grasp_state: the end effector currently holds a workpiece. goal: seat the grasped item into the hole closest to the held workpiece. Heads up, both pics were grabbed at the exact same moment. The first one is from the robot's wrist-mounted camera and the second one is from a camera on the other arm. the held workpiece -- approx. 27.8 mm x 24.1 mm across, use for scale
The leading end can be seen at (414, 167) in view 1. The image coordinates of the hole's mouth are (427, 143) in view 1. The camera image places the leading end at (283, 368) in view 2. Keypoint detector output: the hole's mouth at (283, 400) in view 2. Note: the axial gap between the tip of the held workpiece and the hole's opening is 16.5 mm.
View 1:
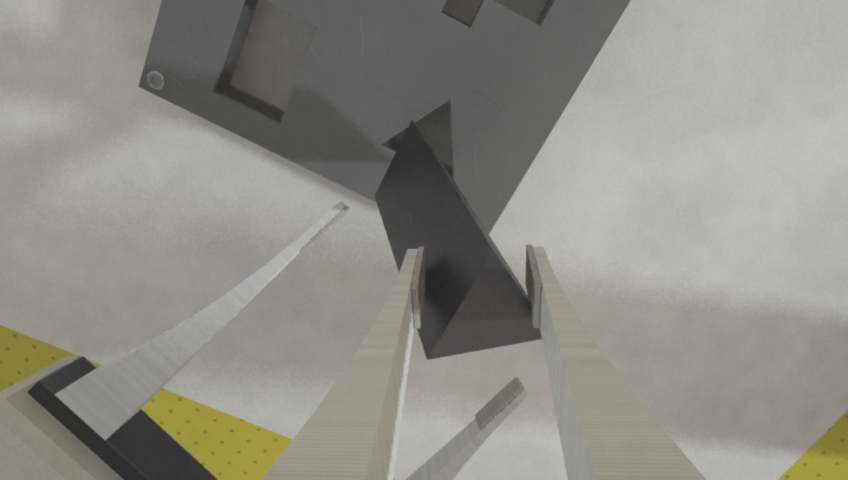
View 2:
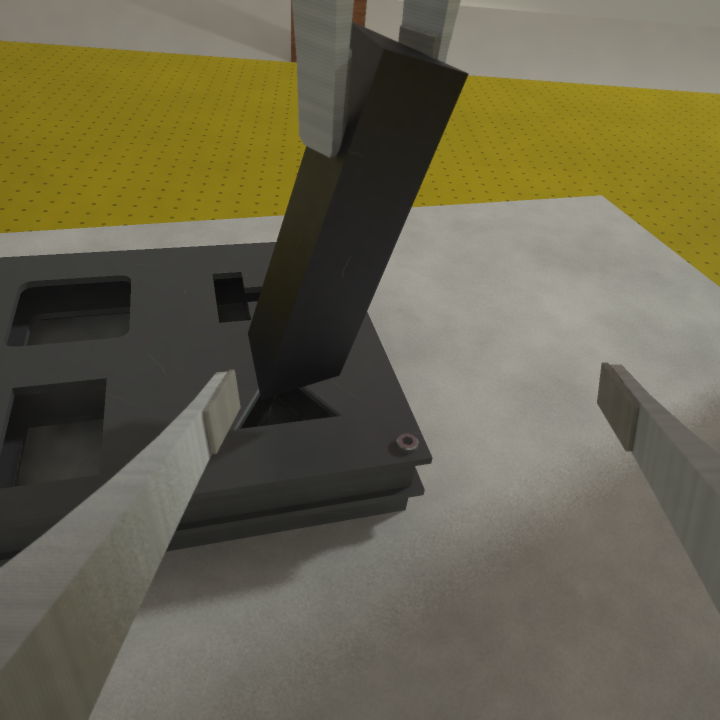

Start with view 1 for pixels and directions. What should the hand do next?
Swing the workpiece's back end 17° left, pivoting on its leading end. Roll it 29° clockwise, as seen from its back end. Shift the workpiece 2 mm right and 4 mm closer to the camera. Then guide it straight in.
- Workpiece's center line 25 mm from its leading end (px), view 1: (432, 200)
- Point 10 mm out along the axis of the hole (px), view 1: (425, 151)
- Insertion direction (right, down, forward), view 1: [0.07, -0.41, 0.91]
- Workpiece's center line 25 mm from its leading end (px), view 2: (312, 288)
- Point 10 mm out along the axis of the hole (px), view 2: (283, 374)
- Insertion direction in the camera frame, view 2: [-0.08, 0.76, 0.65]
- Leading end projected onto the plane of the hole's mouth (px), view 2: (283, 412)
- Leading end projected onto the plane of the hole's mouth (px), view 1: (419, 153)

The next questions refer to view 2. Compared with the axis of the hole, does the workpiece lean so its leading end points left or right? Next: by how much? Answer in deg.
16° left

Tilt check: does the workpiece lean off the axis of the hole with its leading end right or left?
Left
